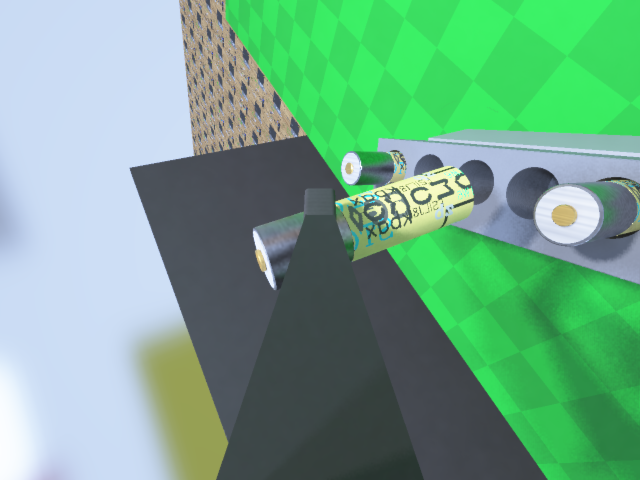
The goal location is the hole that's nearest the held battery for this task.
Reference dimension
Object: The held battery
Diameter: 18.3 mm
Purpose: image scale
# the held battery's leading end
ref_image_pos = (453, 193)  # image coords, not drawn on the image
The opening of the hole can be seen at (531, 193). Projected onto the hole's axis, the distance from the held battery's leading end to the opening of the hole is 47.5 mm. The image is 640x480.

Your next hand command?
Swing the held battery's back end 13 degrees up in the image and 13 degrees towards the camera, pivoting on its tip. Shift the held battery 2.0 mm down in the image. Then push it straight in.
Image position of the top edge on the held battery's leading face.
(447, 166)
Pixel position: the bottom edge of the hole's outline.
(531, 219)
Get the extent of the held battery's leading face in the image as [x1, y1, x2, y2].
[434, 165, 474, 220]
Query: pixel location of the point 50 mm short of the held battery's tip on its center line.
(313, 242)
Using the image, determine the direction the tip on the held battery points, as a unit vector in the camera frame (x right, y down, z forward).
[0.91, -0.32, 0.28]
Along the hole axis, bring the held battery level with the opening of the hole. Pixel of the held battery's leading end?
(532, 188)
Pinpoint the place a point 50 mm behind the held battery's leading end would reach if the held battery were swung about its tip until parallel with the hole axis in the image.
(322, 202)
